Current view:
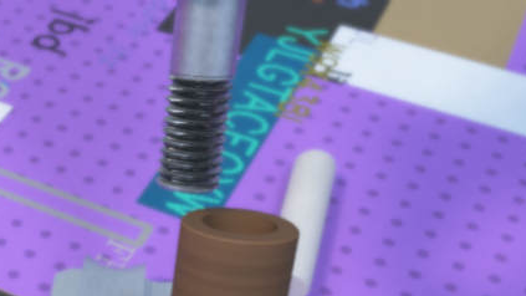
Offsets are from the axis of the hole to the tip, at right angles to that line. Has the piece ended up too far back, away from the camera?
Yes
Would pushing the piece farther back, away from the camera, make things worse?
Yes
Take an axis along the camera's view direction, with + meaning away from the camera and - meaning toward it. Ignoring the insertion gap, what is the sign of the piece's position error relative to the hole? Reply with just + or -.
+
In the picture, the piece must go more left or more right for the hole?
More right
